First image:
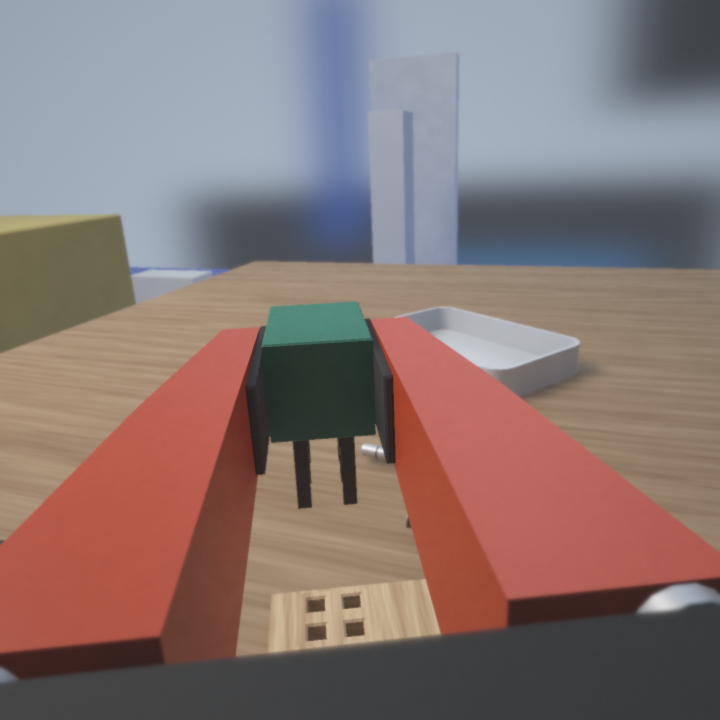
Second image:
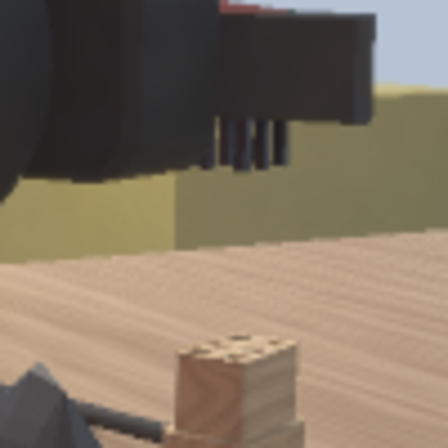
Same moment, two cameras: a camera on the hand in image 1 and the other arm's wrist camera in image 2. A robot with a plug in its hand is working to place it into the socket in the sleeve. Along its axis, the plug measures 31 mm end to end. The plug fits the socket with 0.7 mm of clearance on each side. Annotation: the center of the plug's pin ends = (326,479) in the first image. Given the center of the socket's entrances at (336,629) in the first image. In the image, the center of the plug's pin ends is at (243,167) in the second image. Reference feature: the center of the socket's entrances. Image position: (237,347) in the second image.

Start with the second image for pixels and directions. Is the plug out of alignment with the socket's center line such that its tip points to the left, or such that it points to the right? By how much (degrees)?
0°
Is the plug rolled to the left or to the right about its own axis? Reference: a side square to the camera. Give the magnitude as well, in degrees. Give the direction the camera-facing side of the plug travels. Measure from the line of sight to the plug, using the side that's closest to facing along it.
28° left
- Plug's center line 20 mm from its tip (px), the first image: (319,381)
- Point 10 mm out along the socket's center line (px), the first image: (333,590)
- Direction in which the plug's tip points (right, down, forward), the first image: [0.04, 0.94, 0.33]
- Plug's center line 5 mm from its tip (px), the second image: (244,142)
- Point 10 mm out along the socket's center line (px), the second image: (239,297)
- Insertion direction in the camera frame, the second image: [-0.02, 1.00, 0.08]
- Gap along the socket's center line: 36.0 mm
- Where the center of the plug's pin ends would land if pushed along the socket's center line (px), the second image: (238,347)
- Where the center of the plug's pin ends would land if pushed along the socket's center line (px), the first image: (336,629)
